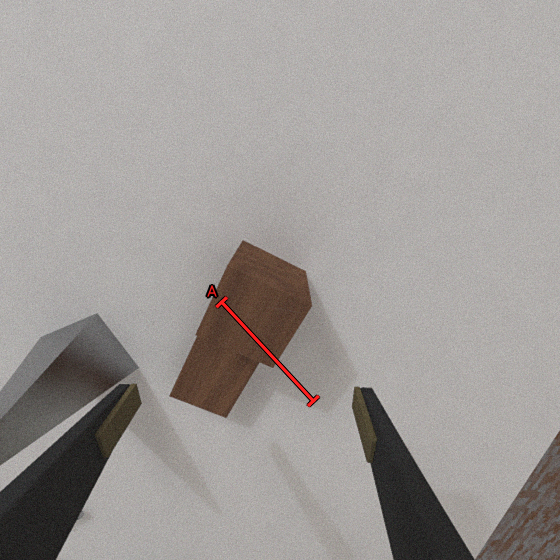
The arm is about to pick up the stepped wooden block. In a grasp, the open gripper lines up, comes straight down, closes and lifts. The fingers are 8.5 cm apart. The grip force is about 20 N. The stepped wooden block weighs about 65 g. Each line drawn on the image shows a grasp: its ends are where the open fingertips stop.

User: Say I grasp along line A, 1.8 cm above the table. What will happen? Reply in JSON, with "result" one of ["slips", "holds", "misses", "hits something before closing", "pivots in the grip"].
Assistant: {"result": "hits something before closing"}
